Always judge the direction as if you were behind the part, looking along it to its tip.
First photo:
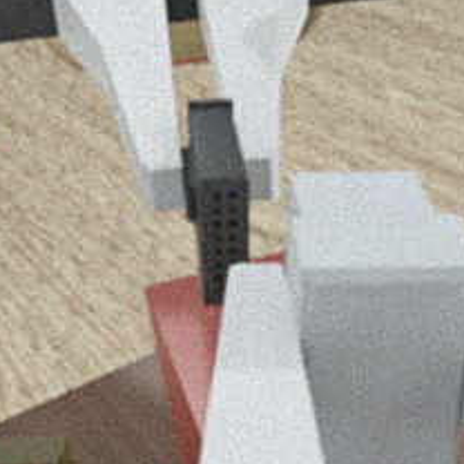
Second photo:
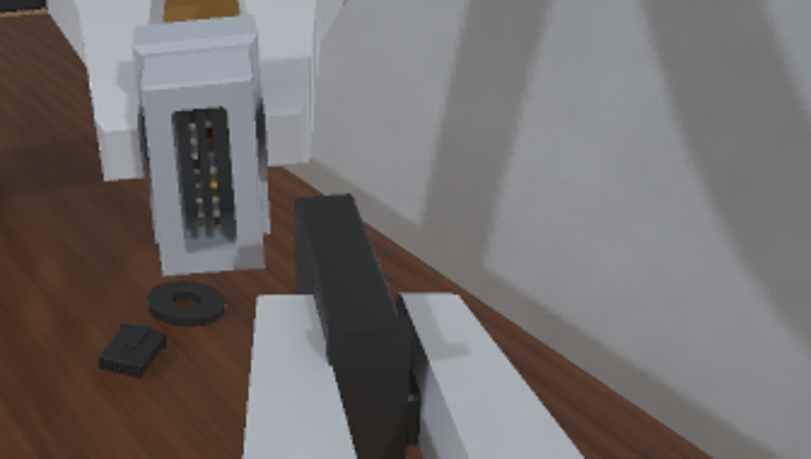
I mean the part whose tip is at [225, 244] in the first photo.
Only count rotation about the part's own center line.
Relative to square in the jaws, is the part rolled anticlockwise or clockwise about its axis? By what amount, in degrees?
4.1° anticlockwise
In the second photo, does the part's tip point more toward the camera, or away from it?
away
